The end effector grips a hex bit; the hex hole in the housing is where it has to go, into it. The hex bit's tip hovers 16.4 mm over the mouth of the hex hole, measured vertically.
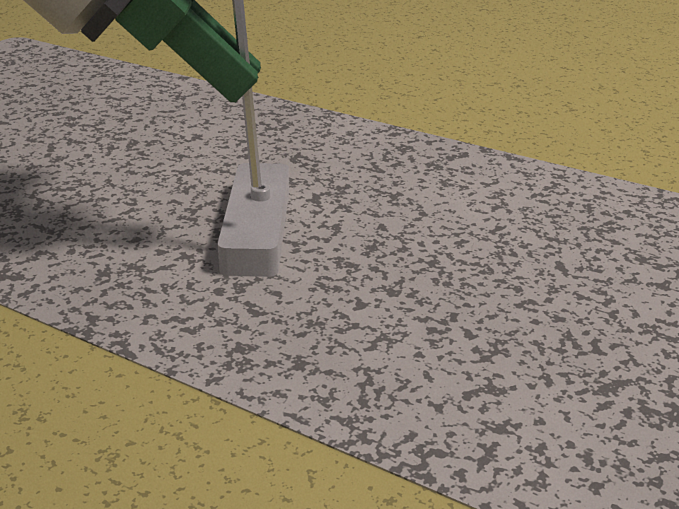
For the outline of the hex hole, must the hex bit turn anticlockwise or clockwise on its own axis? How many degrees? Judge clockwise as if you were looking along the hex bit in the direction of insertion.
Unclear from this view: somewhere between 34° clockwise and 11° anticlockwise. A closer look or another angle would help.
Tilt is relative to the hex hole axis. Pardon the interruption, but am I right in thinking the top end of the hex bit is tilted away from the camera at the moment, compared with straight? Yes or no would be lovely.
Yes
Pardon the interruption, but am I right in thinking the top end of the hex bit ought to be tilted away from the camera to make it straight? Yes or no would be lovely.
No
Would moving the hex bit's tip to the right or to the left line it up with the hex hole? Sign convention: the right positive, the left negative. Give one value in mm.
+1.8
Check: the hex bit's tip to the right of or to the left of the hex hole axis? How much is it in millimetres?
left, 1.8 mm
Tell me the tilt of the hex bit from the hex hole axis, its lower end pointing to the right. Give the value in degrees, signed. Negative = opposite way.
+4
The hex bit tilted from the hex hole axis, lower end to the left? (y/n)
no
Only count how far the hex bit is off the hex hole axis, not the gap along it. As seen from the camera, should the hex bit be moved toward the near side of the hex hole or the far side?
far
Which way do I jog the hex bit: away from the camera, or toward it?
away
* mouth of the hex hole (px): (260, 186)
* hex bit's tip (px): (256, 186)
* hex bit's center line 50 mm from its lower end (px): (245, 77)
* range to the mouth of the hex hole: 44.7 cm
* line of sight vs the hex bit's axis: 70°
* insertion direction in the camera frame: [-0.02, 0.86, 0.50]
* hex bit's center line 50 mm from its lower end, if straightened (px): (253, 80)
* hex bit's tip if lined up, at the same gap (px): (259, 156)
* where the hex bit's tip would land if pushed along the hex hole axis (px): (257, 218)
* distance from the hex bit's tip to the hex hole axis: 32.8 mm
